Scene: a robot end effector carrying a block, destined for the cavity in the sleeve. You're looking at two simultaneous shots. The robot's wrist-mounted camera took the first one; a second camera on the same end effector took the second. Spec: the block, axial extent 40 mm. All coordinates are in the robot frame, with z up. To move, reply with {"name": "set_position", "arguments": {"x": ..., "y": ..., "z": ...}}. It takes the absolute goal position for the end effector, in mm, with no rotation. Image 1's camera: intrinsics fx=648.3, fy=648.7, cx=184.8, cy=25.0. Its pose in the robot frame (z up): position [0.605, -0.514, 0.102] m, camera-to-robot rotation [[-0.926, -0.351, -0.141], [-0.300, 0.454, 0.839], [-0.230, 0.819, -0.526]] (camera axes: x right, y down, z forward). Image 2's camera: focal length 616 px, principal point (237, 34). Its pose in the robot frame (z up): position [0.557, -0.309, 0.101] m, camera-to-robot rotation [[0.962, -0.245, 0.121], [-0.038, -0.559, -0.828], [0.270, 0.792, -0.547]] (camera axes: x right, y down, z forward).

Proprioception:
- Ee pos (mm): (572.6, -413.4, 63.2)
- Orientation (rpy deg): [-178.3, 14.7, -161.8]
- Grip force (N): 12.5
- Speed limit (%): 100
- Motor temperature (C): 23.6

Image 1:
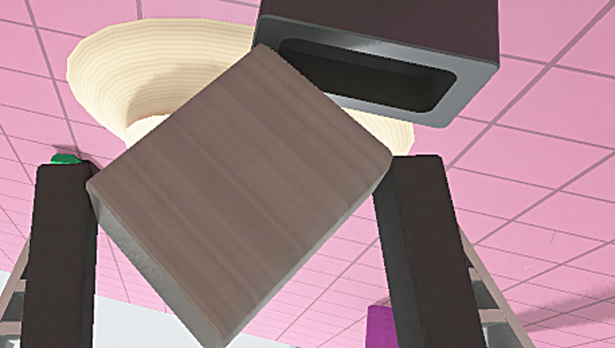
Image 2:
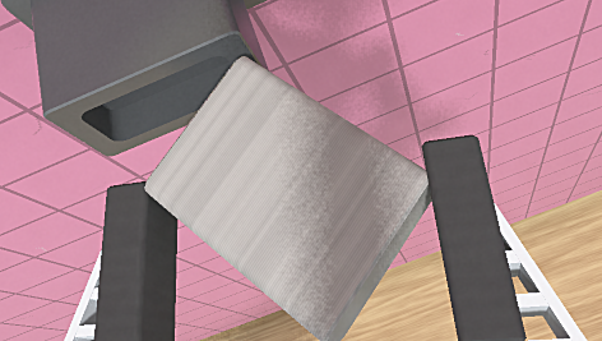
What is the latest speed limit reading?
100%
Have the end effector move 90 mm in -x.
{"name": "set_position", "arguments": {"x": 482.6, "y": -413.4, "z": 63.2}}
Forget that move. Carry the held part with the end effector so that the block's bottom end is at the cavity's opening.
{"name": "set_position", "arguments": {"x": 566.4, "y": -415.5, "z": 53.6}}
